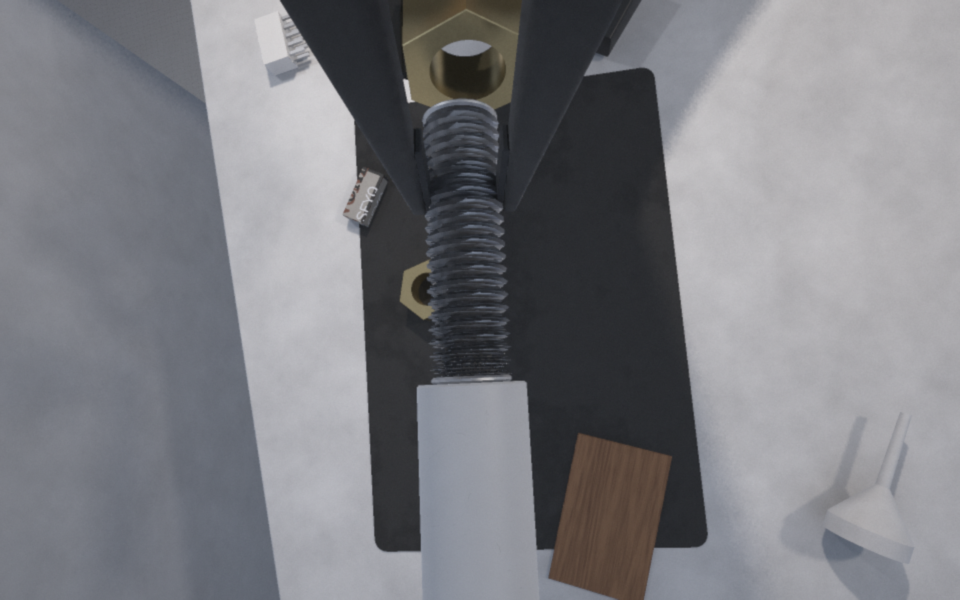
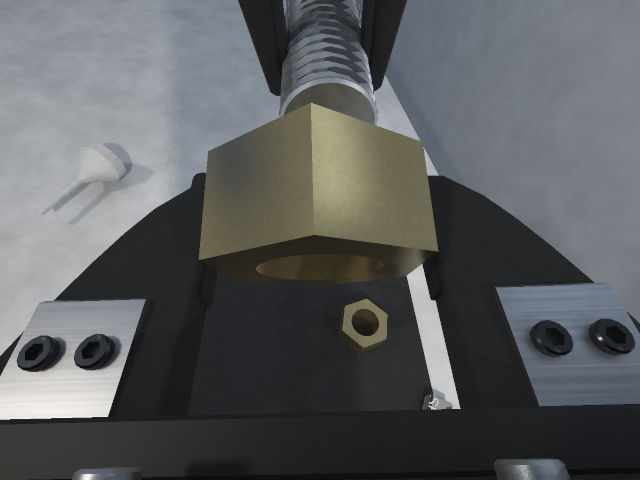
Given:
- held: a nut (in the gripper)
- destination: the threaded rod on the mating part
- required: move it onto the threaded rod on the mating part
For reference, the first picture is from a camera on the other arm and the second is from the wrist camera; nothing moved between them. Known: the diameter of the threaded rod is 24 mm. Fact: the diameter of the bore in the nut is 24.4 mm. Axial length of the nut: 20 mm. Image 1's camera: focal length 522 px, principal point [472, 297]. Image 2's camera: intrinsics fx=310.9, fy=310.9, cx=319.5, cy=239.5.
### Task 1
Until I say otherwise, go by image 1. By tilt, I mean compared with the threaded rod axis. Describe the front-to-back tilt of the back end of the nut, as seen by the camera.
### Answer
Leaning away from the camera
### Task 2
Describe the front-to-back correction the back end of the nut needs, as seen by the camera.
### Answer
Leaning toward the camera
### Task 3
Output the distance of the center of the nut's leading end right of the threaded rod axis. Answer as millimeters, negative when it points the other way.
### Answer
3.1
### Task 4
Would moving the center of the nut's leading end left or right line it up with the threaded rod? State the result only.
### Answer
Left
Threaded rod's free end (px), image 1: [459, 117]
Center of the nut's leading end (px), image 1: [467, 72]
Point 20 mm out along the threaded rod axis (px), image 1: [457, 58]
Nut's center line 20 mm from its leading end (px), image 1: [465, 27]
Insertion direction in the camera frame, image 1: [0.04, 0.99, -0.16]
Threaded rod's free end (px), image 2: [328, 125]
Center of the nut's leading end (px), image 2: [317, 175]
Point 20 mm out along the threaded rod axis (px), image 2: [332, 191]
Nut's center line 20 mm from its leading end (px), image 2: [319, 267]
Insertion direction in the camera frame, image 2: [-0.02, -0.86, 0.51]
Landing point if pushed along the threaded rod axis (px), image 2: [315, 126]
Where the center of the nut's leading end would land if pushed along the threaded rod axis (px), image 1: [469, 117]
